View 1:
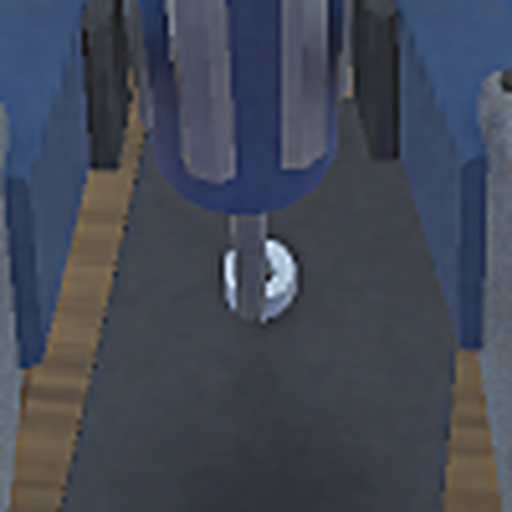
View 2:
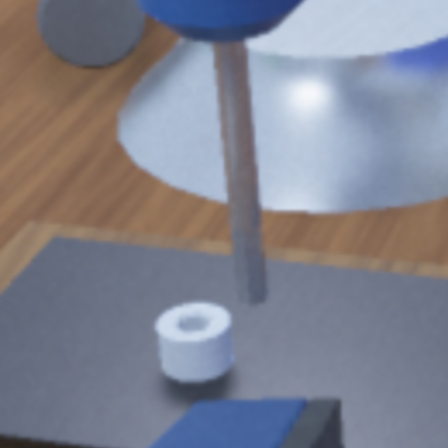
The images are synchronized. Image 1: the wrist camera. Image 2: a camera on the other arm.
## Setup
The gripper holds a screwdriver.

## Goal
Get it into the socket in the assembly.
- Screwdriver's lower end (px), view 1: x=251, y=309
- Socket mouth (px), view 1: x=259, y=268
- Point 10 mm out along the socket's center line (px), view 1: x=257, y=228
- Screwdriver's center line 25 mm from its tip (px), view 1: x=247, y=200
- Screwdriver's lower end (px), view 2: x=253, y=299
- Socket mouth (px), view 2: x=193, y=322
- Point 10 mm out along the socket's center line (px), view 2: x=185, y=246
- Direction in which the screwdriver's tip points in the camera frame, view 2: [0.03, 0.88, 0.48]
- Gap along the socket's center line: 4 mm
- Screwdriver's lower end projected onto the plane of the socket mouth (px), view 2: x=255, y=328
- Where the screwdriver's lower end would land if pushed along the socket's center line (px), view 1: x=252, y=324
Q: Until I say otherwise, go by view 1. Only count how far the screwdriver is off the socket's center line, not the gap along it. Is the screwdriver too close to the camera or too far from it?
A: Too close
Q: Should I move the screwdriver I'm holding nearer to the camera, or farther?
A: I should move it farther.
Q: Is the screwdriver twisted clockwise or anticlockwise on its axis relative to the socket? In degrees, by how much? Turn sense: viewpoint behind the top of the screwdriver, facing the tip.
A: Can't tell exactly from this view: somewhere between 16.0° clockwise and 24.0° anticlockwise. I'd look again from closer, or from another side.
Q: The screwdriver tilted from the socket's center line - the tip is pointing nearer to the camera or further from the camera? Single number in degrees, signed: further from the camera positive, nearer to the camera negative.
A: 0.0
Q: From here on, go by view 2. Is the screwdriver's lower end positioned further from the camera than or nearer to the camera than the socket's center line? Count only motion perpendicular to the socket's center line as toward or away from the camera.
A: Nearer
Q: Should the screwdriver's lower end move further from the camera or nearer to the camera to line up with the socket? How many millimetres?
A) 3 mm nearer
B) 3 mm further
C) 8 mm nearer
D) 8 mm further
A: B
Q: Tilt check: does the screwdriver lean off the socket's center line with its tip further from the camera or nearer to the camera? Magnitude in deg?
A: 0.0°
